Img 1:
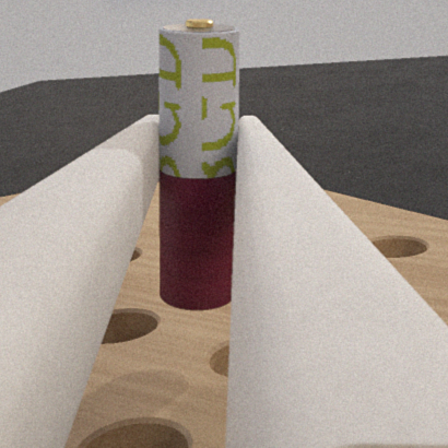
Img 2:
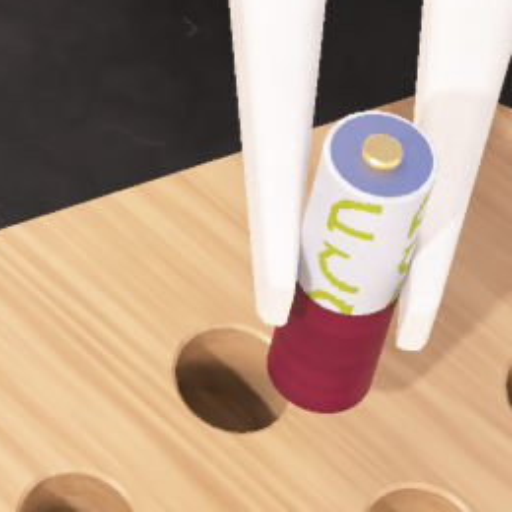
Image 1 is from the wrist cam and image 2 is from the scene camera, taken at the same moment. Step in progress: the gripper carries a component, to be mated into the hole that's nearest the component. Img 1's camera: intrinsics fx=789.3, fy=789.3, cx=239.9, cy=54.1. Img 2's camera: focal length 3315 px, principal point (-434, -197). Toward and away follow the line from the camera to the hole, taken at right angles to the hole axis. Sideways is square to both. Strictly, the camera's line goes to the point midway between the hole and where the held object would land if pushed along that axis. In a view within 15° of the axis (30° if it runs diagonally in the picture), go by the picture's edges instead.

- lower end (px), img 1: (197, 294)
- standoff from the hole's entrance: 11.3 mm
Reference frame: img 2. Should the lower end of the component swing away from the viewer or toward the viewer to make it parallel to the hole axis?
away
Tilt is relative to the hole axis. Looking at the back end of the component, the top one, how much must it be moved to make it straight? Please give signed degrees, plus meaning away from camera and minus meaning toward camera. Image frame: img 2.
-2°
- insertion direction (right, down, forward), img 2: [-0.06, 0.60, 0.80]
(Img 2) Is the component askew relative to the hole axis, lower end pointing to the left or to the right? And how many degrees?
6° right
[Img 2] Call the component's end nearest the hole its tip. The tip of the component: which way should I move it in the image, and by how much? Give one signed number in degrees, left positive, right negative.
6°
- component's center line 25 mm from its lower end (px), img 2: (348, 267)
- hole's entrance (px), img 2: (234, 377)
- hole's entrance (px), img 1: (253, 355)
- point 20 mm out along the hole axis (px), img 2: (266, 309)
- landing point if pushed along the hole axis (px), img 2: (299, 407)
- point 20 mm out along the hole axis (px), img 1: (245, 249)
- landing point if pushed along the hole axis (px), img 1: (202, 353)
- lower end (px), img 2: (318, 370)
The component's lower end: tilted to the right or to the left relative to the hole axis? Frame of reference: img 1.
left
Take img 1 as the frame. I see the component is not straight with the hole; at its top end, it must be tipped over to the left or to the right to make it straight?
It must be tipped to the left.
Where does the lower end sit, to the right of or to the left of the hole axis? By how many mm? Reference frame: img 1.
9.3 mm left
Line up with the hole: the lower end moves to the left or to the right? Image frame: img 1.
right
